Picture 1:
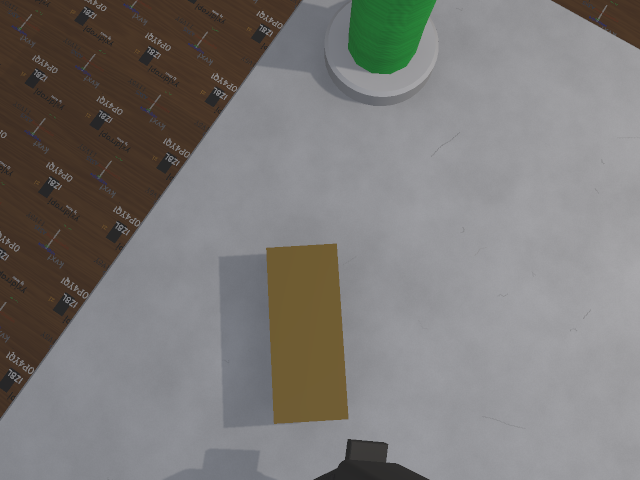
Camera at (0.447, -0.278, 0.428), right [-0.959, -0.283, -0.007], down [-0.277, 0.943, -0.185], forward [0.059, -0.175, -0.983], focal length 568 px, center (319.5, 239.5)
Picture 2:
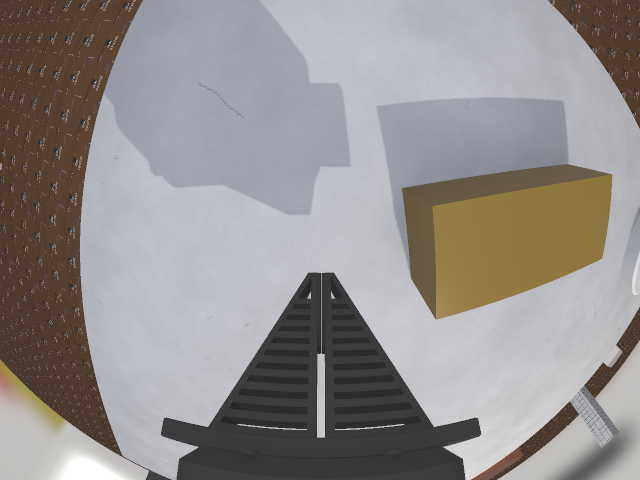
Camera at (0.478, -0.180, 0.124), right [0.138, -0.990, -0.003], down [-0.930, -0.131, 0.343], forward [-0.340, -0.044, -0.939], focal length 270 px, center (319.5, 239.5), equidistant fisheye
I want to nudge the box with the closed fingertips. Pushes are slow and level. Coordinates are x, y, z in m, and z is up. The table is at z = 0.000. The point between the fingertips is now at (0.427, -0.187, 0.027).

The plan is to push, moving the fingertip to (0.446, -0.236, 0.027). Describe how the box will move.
It slides along with almost no turn.

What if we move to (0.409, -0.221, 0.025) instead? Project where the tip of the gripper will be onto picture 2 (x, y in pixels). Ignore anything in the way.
(388, 318)

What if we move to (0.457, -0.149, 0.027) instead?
(232, 193)

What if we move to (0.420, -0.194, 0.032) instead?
(335, 301)

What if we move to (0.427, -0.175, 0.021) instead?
(293, 269)
